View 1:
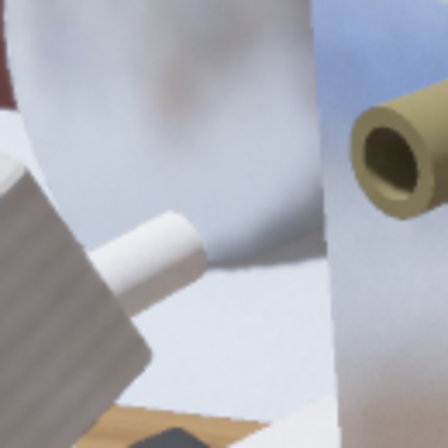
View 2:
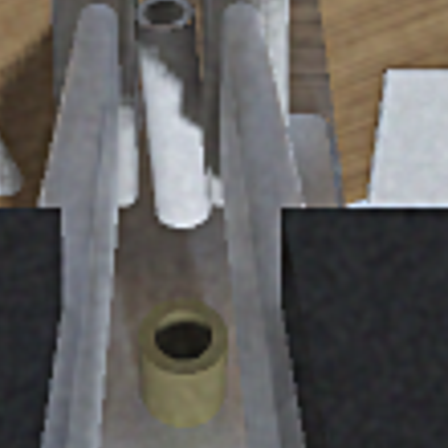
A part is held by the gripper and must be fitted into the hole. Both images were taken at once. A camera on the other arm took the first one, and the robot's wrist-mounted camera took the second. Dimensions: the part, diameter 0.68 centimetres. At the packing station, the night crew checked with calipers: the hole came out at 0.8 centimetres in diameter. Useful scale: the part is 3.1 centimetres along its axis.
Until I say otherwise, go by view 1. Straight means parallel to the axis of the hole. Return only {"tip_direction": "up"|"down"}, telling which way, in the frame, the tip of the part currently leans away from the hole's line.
{"tip_direction": "up"}
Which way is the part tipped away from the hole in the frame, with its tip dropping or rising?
rising
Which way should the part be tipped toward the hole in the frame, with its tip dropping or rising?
dropping
